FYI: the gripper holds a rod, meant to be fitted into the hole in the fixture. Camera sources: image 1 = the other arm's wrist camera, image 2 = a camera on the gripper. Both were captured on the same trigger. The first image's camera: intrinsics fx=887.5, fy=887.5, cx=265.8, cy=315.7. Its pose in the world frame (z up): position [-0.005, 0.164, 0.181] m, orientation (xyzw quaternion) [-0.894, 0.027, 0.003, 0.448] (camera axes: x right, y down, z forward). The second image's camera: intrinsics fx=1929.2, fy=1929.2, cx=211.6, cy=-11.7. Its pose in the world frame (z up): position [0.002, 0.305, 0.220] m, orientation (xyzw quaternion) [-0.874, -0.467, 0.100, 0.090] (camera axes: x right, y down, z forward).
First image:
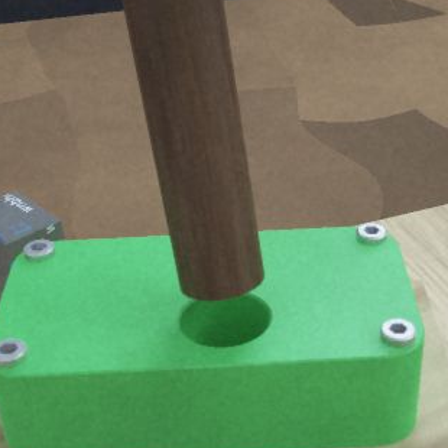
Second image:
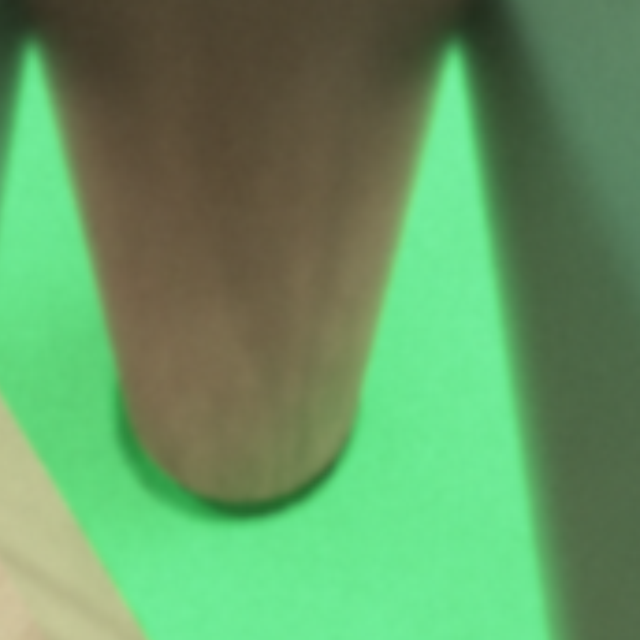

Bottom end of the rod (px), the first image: (222, 280)

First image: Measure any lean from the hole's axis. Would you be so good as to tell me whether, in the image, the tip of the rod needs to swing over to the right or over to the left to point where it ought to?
It needs to swing 5° over to the left.

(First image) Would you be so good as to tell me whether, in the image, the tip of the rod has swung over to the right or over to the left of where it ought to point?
It has swung 5° over to the right.
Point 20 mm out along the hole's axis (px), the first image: (217, 226)
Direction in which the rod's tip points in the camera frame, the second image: [0.01, 0.41, 0.91]
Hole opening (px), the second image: (234, 395)
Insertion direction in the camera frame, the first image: [0.03, 0.80, 0.60]

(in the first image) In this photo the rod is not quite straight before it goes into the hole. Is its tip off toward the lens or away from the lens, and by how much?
Toward the lens, 9°

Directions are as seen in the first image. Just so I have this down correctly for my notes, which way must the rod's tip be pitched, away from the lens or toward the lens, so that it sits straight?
Away

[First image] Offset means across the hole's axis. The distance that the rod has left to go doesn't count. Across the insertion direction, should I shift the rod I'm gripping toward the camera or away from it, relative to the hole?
I should shift it toward the camera.

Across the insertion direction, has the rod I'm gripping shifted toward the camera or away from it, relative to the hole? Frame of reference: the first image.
It has shifted away from the camera.
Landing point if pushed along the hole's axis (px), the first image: (224, 313)
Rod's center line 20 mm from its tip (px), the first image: (204, 179)
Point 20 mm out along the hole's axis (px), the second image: (207, 380)
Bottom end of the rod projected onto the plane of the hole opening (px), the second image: (249, 386)
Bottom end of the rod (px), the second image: (241, 380)
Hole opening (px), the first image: (224, 317)
